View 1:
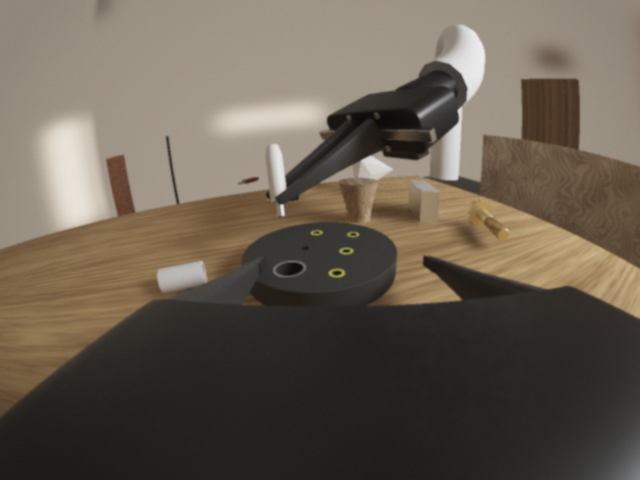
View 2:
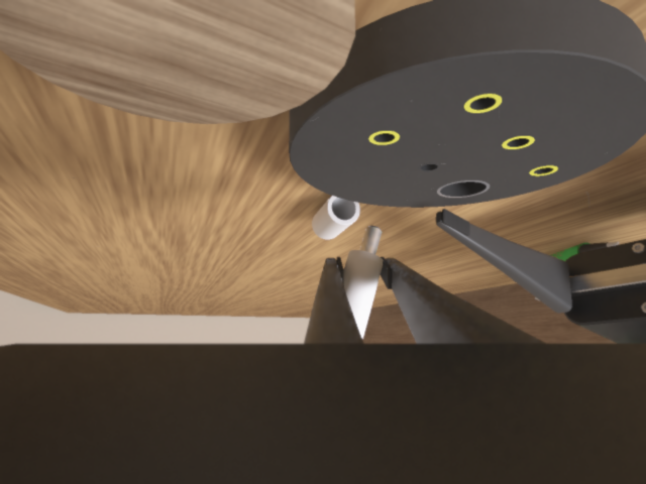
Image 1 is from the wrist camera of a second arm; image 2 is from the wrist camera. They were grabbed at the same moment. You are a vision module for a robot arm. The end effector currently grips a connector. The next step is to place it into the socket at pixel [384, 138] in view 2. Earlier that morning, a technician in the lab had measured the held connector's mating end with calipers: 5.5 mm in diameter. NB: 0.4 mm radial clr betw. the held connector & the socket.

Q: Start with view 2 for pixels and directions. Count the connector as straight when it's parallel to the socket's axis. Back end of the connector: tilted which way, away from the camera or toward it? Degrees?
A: Toward the camera, 9°
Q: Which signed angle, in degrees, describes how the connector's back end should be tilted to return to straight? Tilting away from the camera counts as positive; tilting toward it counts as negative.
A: +9°
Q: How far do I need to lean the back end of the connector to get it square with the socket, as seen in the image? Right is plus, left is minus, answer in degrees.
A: 16°
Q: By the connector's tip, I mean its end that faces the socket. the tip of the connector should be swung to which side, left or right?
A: left
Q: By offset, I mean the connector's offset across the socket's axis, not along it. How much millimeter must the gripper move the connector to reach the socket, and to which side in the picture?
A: 4.1 mm to the right
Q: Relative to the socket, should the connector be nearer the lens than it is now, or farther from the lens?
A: Nearer
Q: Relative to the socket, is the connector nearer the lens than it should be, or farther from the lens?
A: Farther
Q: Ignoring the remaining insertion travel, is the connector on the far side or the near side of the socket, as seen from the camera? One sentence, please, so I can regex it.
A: It is on the far side.
